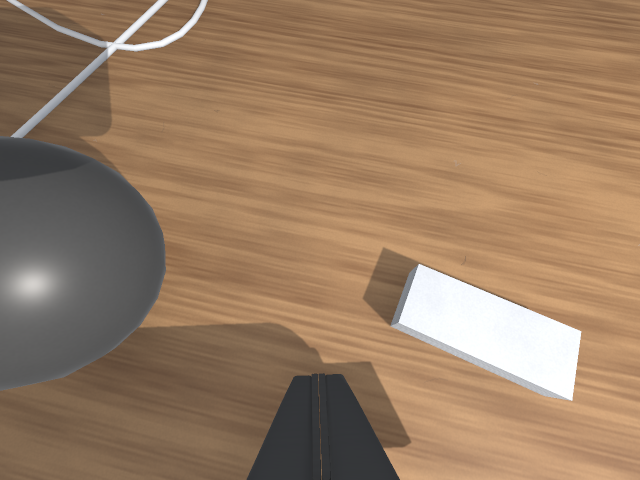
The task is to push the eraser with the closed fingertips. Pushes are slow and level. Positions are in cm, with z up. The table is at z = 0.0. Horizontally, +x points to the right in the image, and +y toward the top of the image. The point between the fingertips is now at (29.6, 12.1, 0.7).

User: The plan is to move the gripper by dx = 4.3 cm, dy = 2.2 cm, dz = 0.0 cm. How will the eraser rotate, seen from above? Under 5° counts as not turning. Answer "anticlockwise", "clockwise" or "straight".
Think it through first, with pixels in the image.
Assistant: The push goes from (318, 383) to (431, 318).
In the image, it goes mostly right.
The center of mass is at (480, 328).
The push's line passes above the center of mass.
Pushing right, above the center of mass, turns it clockwise.
Answer: clockwise

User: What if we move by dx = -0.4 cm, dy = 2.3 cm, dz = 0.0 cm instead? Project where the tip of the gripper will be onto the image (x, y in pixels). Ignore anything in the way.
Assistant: (307, 314)

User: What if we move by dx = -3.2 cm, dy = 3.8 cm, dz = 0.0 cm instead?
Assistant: (238, 276)
